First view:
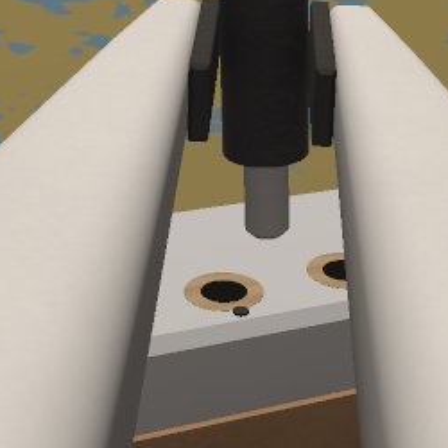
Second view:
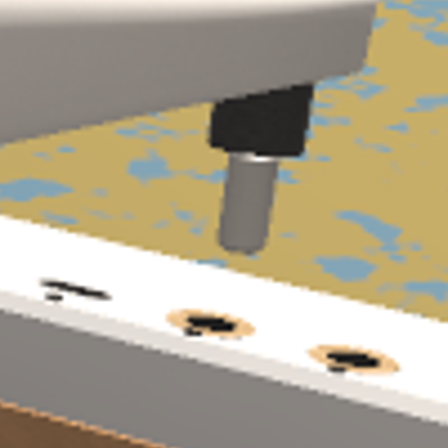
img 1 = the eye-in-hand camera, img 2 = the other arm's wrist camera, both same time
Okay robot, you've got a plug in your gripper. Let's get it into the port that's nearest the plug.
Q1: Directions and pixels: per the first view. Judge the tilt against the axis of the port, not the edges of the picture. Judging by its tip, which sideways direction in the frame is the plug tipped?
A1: Right
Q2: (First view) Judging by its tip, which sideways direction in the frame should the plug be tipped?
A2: Left
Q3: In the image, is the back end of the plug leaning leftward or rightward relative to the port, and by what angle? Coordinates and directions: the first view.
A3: Leftward, 3.1°
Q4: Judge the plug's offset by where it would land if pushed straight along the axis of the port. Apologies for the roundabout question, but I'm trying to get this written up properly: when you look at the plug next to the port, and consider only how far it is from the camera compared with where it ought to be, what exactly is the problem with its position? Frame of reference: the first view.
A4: It's too close to the camera
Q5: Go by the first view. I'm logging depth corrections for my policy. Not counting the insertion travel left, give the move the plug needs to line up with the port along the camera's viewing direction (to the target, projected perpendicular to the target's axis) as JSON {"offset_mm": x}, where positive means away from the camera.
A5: {"offset_mm": 3}
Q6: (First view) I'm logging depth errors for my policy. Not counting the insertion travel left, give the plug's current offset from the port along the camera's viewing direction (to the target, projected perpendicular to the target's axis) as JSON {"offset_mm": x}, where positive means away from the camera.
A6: {"offset_mm": -3}
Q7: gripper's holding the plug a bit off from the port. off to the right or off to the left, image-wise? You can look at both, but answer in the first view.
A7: to the right
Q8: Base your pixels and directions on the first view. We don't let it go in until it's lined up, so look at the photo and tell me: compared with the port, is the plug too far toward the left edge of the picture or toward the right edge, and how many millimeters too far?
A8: Toward the right edge, 5 mm
